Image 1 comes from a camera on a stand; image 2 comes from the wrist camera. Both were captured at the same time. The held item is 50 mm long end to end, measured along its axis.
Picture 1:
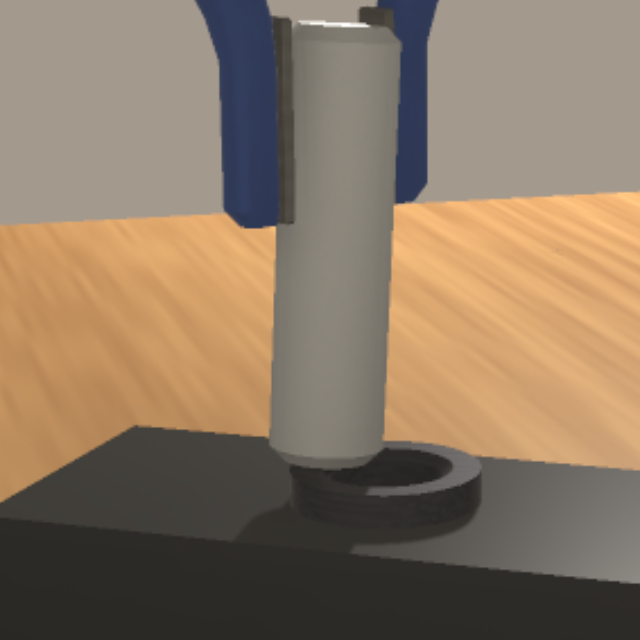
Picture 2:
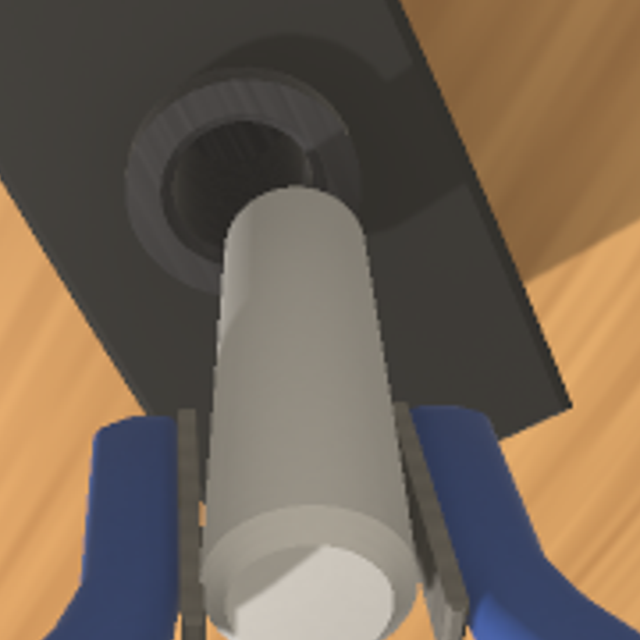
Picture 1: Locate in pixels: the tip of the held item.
(325, 458)

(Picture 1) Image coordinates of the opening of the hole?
(385, 467)

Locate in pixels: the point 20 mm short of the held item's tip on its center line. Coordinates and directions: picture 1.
(332, 287)

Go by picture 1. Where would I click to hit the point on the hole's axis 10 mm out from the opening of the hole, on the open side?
(384, 383)

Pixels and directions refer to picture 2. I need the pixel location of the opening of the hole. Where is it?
(244, 192)

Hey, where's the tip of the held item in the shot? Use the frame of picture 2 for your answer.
(294, 244)

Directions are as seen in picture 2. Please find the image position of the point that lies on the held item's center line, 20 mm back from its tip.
(299, 352)

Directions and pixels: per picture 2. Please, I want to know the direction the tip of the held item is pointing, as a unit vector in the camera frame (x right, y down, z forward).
[0.04, -0.33, 0.94]

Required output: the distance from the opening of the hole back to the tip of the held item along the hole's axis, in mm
1

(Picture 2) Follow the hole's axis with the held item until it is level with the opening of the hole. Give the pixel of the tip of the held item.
(293, 239)

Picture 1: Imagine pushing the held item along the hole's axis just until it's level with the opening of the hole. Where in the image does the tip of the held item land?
(325, 467)

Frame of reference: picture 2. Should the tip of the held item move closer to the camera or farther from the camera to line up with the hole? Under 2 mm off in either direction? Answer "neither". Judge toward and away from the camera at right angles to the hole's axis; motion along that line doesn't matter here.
closer

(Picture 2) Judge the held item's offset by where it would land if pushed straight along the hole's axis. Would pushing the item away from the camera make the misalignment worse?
Yes

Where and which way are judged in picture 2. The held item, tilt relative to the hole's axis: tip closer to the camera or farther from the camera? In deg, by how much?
1° farther

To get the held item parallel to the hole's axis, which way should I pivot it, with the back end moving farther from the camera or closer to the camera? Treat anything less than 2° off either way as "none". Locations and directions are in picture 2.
none

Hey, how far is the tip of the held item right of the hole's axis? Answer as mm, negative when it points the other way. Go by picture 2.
+4

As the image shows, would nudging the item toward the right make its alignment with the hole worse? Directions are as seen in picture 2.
Yes

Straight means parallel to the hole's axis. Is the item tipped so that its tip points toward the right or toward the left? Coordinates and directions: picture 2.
Its tip points toward the right.

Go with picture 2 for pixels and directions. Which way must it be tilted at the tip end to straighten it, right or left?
left

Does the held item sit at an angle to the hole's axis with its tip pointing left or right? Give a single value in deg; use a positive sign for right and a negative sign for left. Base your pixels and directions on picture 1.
-3
